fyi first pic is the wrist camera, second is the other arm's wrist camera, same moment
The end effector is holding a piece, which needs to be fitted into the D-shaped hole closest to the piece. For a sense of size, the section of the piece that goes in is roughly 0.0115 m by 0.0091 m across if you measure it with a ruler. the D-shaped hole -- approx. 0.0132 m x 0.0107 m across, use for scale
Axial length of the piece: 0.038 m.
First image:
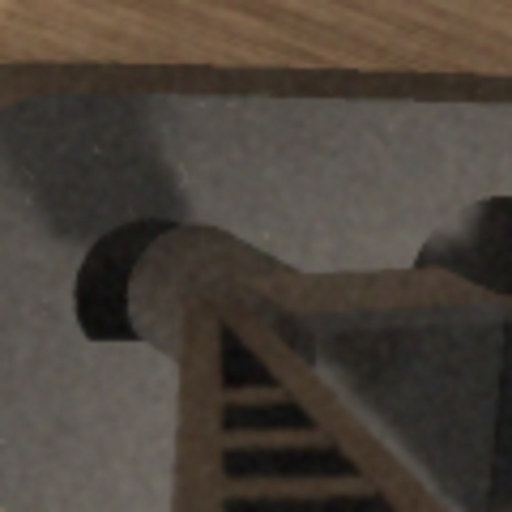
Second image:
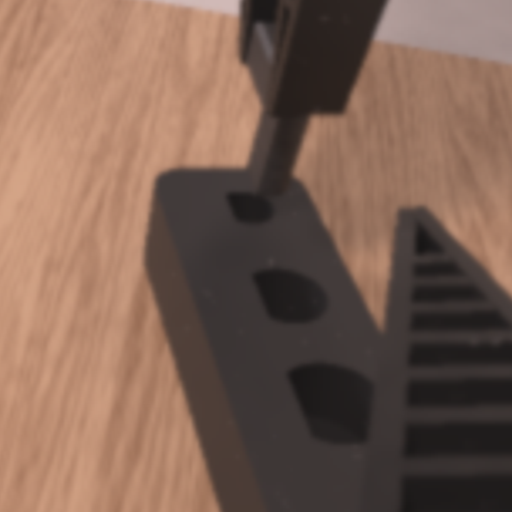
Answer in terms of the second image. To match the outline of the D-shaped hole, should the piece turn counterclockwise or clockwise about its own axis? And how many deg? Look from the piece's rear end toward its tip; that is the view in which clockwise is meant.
clockwise, 1°
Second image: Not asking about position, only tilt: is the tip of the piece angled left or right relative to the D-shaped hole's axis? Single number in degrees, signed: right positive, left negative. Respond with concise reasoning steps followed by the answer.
Tip at (264, 180)
10 mm back along its center line: (274, 148)
If it were straight, that would be at (272, 143)
The difference has a component of 2.2 px right
At about 4.55 px/mm, that's 2.2 / 4.55 = 0.5 mm
Its rear end leans asin(0.5 / 10) = 3° that way, so its tip points left
So: -3
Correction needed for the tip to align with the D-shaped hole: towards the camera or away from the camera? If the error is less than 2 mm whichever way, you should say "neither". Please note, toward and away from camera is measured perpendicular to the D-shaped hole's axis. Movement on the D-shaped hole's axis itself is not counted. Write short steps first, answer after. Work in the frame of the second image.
The second image: tip at (264, 180), D-shaped hole at (246, 207)
The first image: tip at (190, 291), D-shaped hole at (149, 294)
Let g be the gap along the axis, d the offset away from the second image's camera, and s the offset to the right in the second image
s ≈ 2.6 mm
In the second image it looks 6.6 mm out along the axis: 0.84 g + 0.55 d = 6.6
In the first image it looks 2.0 mm out along the axis: 0.29 g - 0.86 d - 0.42 s = 2.0
Solving: g = 8.4 mm, d = -0.8 mm
So: neither
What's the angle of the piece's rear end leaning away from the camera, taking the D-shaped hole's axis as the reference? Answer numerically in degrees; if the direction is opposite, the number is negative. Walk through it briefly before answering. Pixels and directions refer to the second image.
If it were straight, the piece would be seen about 58° from end-on
It's seen about 48° from end-on
Its rear end leans 58 - 48 = 10° towards the camera, so its tip points away from the camera
So: -10
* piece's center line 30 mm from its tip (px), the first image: (352, 395)
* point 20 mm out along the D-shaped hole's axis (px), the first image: (198, 351)
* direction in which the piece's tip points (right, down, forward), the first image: [-0.20, -0.31, 0.93]
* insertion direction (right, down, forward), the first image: [-0.02, -0.29, 0.96]
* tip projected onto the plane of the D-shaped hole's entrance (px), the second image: (257, 211)
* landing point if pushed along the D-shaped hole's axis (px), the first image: (169, 269)
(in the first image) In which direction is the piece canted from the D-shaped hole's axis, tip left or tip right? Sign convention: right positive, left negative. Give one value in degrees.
-11
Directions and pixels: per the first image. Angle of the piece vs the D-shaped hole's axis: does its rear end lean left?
no
